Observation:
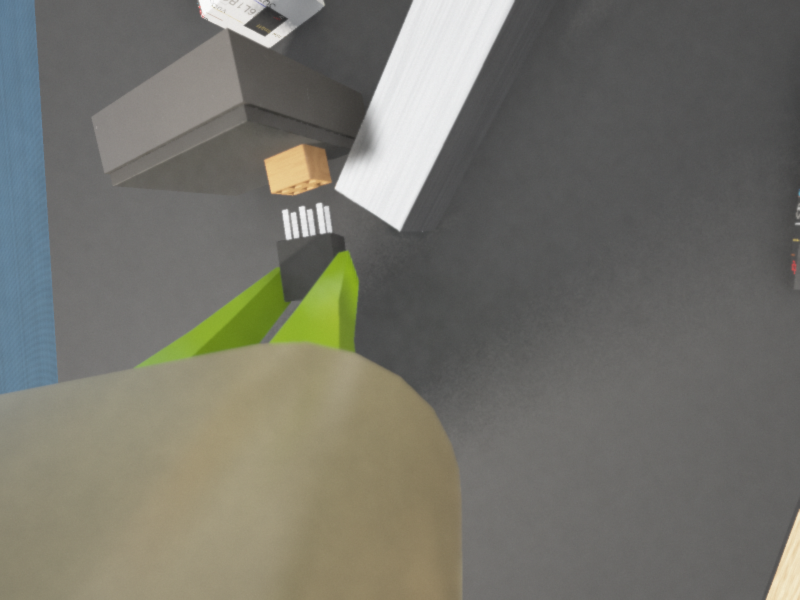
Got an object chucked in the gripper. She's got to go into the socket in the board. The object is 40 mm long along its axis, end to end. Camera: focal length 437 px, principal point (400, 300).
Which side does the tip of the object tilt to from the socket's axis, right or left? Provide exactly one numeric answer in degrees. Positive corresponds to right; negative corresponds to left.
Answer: 3.9

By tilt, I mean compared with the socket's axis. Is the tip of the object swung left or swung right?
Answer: It's swung right.

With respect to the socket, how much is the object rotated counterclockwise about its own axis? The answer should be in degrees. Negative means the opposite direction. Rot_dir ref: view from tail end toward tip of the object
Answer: -16.1

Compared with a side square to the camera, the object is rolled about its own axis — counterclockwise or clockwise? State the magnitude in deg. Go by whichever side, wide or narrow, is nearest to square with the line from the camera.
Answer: 23.1° counterclockwise

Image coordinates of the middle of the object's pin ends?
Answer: (306, 208)

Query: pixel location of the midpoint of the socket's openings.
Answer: (301, 187)

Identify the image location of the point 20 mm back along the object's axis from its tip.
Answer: (313, 253)

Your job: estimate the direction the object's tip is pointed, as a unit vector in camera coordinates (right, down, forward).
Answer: [-0.14, -0.99, -0.01]

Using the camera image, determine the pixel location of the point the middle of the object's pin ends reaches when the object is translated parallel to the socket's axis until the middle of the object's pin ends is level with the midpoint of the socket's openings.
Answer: (302, 187)
